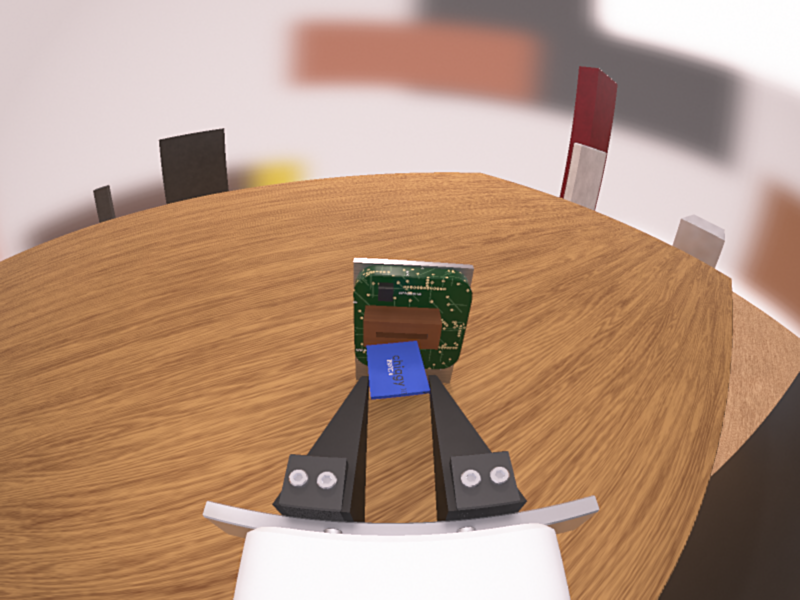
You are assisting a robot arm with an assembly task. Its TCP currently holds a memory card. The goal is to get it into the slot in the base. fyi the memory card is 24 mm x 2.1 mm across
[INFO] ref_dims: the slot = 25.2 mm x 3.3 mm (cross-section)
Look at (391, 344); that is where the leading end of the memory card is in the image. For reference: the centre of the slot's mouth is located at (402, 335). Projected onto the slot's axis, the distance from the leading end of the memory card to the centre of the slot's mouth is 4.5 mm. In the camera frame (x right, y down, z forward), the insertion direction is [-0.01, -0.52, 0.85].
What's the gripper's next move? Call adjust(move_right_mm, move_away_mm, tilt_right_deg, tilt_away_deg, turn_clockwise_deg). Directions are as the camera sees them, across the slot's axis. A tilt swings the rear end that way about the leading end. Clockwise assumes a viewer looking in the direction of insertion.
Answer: adjust(4.9, -1.9, -7, -1, 5)
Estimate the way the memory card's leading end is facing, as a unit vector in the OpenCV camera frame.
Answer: [-0.13, -0.53, 0.84]
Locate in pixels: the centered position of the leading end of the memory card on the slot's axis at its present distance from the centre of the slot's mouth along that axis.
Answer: (402, 341)
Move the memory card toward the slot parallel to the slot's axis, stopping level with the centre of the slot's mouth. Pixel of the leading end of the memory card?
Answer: (391, 338)
